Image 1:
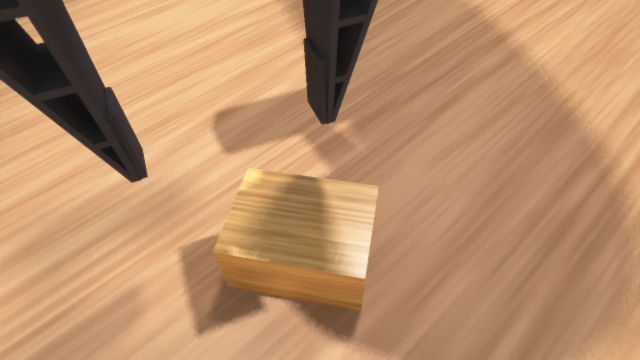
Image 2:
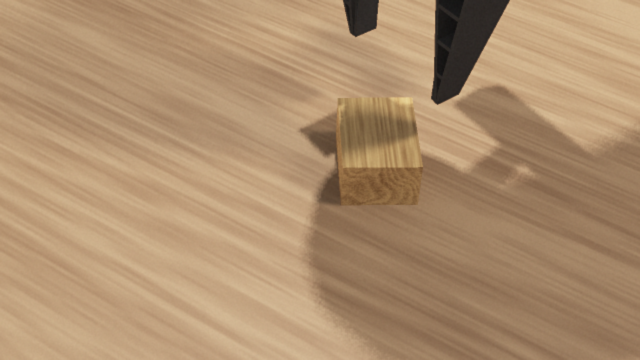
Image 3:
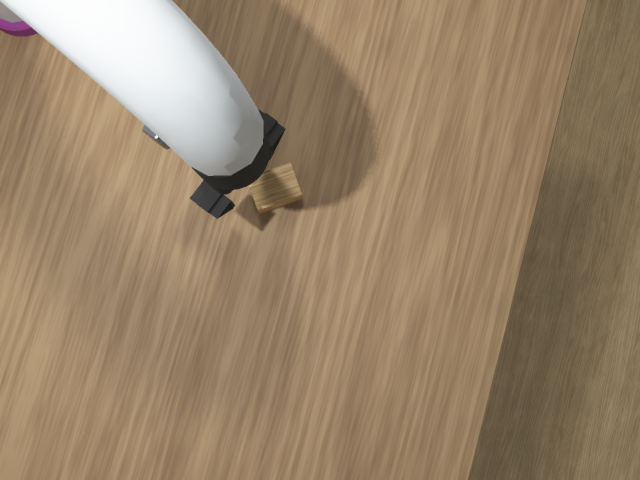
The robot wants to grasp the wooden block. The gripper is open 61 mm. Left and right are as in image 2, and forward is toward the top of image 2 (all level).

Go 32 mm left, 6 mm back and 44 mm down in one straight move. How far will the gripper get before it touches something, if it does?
About 31 mm
